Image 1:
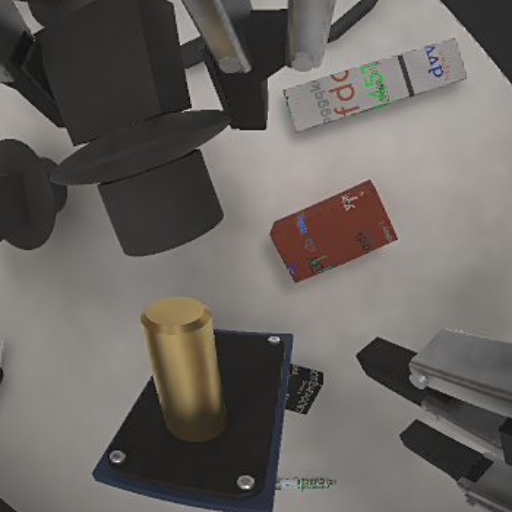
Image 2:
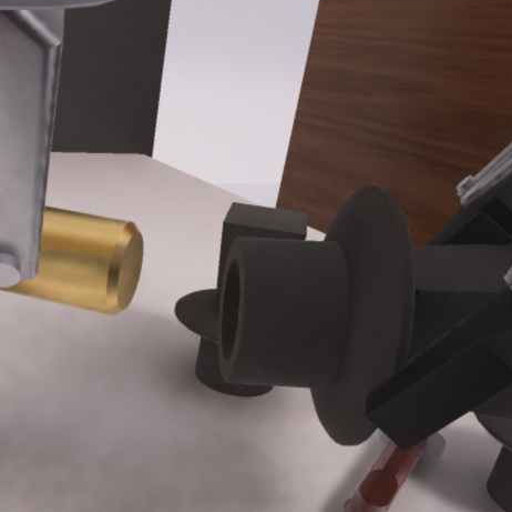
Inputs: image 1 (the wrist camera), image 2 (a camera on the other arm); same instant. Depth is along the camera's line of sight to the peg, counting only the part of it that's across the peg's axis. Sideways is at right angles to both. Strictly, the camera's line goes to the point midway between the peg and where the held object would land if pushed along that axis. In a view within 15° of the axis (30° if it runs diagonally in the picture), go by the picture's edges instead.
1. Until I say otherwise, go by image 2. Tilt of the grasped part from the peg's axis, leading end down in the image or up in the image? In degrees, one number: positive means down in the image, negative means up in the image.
8.5

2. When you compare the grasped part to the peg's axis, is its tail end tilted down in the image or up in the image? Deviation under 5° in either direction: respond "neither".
up

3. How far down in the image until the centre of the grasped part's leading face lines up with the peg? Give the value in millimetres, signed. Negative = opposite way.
-4.0

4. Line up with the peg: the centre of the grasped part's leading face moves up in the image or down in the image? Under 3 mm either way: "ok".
up

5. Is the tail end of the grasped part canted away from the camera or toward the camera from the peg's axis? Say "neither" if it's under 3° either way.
away
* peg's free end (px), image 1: (174,310)
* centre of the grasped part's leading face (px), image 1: (173,232)
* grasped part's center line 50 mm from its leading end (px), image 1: (118,71)
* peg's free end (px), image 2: (130,271)
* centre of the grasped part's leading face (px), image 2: (230,310)
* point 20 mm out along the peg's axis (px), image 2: (214,288)
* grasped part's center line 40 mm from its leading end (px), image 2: (410,320)
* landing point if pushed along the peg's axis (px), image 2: (127,288)
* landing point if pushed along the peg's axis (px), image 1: (181,304)
